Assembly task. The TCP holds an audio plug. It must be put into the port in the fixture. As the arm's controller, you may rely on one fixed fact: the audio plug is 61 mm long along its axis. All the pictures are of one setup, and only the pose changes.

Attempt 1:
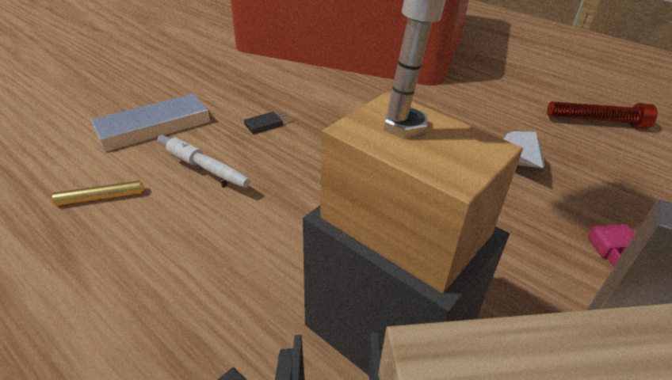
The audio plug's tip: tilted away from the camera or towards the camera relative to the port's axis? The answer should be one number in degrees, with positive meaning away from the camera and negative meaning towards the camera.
-3
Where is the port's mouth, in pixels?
(406, 116)

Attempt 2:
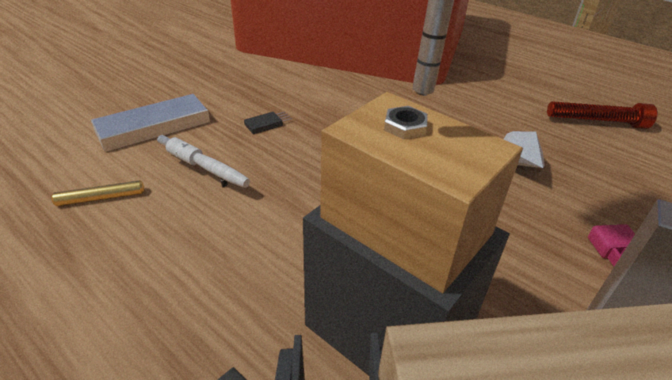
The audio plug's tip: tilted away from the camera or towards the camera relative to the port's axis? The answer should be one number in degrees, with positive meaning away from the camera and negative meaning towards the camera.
-3
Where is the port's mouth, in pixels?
(406, 116)

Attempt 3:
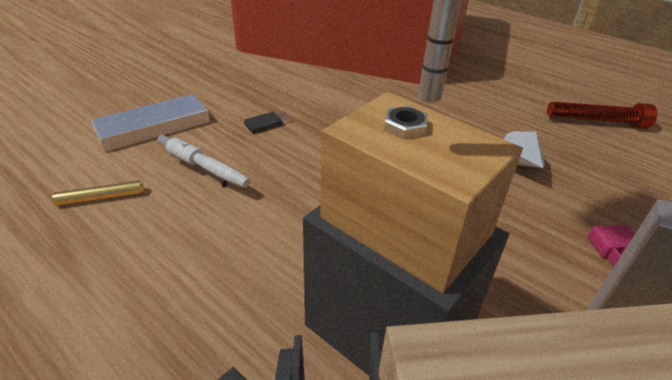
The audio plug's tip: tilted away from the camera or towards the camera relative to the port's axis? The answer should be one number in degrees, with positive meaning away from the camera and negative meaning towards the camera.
0
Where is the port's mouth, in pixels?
(406, 116)
